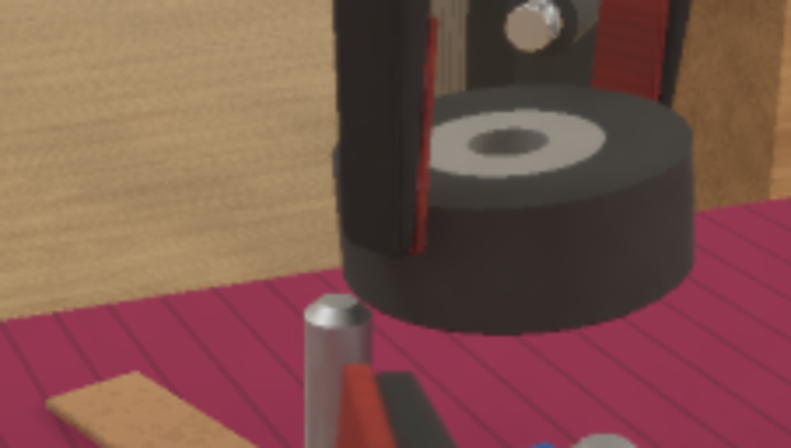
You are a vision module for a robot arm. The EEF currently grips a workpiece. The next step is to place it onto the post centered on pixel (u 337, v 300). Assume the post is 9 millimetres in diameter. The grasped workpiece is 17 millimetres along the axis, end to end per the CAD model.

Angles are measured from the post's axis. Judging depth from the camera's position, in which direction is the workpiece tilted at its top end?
Toward the camera's position
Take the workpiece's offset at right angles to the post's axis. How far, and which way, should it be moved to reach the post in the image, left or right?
23 mm left
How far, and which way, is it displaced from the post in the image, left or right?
23 mm right
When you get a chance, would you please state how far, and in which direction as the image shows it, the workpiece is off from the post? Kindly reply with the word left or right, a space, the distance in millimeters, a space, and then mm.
right 23 mm
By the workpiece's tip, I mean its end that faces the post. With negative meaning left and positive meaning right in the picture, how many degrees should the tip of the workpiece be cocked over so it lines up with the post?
-4.8°
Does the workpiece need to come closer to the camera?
Yes.
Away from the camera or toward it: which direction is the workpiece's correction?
Toward the camera.
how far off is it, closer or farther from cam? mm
farther, 8 mm
